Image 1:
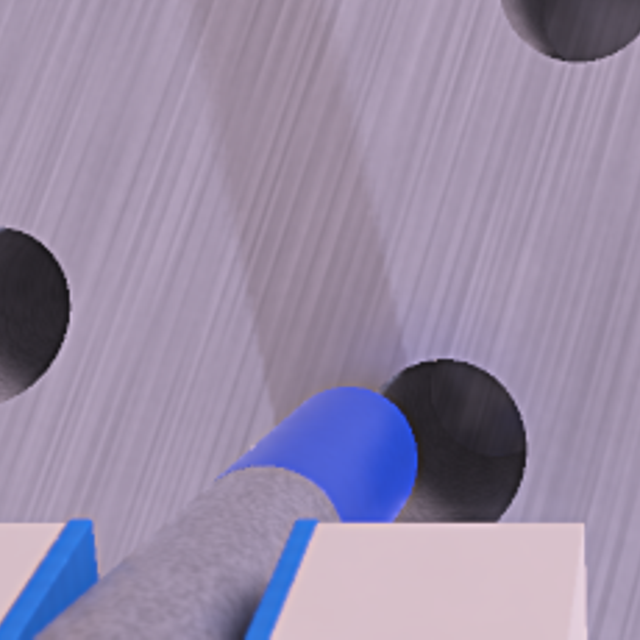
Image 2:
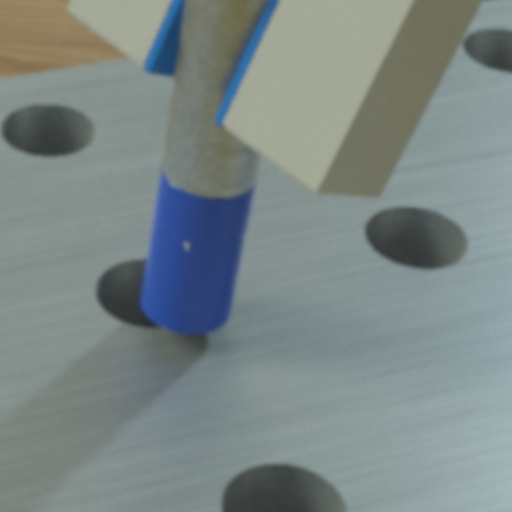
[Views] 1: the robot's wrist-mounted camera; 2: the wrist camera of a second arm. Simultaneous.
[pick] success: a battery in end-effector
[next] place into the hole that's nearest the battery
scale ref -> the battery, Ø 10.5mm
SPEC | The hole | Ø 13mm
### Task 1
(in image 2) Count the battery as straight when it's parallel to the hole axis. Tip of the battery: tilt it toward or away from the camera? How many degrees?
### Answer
Away, 2°
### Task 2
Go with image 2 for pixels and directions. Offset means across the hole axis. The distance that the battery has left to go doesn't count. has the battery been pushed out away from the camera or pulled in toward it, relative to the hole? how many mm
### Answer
pulled in toward the camera, 4.6 mm
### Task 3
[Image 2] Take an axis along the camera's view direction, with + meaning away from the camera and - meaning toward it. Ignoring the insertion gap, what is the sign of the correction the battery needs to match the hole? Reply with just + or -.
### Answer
+
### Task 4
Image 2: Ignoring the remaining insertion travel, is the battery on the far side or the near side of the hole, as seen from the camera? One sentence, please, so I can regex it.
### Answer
It is on the near side.
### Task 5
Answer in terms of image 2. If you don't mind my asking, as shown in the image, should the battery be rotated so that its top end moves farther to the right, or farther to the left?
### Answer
Its top end should move 3° farther to the left.
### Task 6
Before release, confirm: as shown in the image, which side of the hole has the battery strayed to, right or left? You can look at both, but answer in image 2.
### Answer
Right
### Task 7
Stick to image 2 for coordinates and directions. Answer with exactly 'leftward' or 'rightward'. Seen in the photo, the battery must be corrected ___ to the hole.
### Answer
leftward
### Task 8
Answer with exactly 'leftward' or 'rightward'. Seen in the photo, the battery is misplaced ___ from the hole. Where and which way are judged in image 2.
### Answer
rightward
